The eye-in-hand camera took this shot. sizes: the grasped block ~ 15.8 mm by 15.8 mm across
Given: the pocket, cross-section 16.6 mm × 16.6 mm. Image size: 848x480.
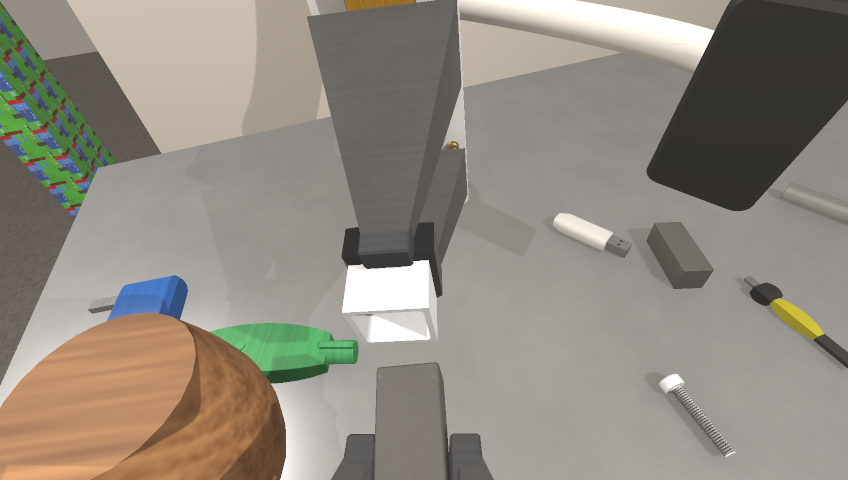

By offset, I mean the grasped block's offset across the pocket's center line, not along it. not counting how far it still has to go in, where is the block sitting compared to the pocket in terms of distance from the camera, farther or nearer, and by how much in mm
farther, 16.9 mm
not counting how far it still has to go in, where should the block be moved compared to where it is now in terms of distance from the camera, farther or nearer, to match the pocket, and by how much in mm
nearer, 16.9 mm
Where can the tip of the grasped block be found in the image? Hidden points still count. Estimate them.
(411, 374)
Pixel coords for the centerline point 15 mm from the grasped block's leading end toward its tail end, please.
(413, 436)
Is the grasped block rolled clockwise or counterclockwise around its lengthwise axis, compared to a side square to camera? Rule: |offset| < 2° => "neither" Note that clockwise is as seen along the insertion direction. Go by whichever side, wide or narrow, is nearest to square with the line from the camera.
counterclockwise
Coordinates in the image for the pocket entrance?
(393, 328)
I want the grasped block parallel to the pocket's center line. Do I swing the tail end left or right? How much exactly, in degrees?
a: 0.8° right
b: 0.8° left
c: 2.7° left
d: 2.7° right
c
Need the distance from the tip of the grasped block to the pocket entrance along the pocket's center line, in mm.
5.6
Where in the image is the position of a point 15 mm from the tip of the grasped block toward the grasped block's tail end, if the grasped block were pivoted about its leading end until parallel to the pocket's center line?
(410, 436)
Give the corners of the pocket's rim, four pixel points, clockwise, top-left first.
(349, 315), (423, 311), (431, 339), (367, 342)
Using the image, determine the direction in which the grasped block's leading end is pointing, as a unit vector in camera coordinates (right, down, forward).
[-0.05, -0.80, 0.60]
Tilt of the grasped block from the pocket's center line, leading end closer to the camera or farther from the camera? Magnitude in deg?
0.9° farther
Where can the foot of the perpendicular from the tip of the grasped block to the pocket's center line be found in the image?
(392, 351)
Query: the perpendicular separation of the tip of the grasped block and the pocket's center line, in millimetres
17.7
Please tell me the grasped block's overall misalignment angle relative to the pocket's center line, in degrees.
2.8
